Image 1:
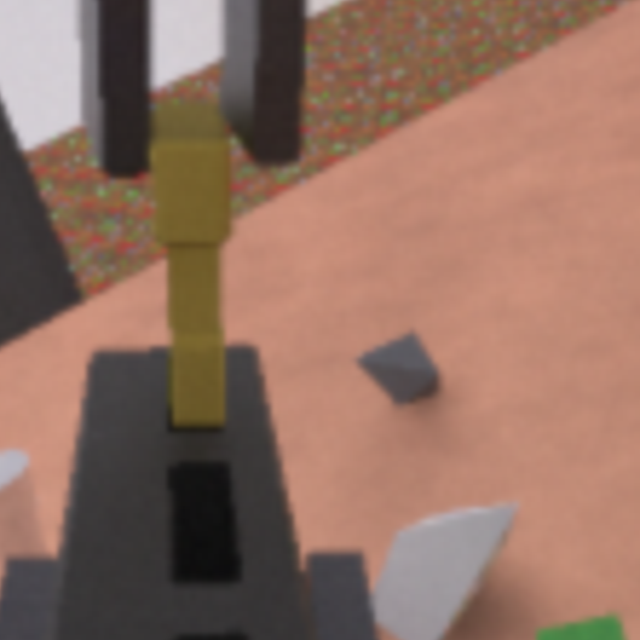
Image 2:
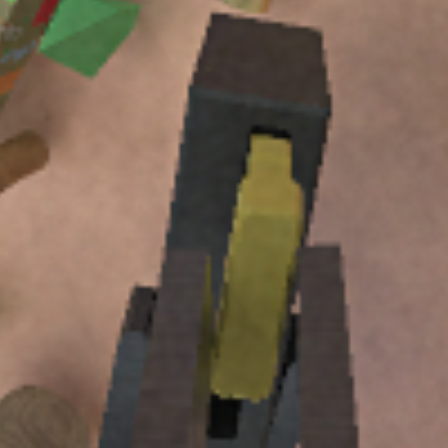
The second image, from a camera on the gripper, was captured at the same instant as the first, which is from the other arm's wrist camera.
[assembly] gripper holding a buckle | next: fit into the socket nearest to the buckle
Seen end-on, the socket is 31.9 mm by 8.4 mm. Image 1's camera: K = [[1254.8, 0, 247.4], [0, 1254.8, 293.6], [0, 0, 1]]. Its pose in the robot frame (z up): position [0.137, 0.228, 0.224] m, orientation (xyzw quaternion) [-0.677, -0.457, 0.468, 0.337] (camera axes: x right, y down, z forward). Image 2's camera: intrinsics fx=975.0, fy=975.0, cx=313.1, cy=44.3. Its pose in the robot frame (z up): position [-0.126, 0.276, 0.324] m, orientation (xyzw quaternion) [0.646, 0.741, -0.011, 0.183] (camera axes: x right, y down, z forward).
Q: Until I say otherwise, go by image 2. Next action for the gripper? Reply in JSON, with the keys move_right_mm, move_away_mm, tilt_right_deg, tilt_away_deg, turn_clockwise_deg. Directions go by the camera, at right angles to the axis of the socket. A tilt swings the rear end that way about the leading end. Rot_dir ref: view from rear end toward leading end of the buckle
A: {"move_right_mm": -0.3, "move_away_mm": 0.0, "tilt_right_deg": 0, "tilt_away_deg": 0, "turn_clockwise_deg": 0}
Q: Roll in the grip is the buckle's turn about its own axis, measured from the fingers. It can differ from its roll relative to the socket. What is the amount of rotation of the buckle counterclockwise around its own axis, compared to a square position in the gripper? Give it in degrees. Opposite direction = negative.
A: -11
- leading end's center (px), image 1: [196, 387]
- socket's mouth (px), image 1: [194, 390]
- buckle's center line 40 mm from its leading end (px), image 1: [188, 132]
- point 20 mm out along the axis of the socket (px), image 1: [191, 267]
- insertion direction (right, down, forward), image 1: [0.02, 0.95, 0.31]
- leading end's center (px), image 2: [260, 201]
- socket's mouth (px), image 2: [258, 200]
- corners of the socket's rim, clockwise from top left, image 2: [251, 124], [292, 131], [266, 272], [226, 267]
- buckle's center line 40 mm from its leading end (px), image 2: [254, 303]
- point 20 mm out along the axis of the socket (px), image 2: [256, 245]
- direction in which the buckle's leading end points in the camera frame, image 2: [-0.03, -0.26, 0.96]
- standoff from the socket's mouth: 0.6 mm
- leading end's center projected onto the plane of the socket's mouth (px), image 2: [260, 200]
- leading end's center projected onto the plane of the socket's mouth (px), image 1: [196, 390]
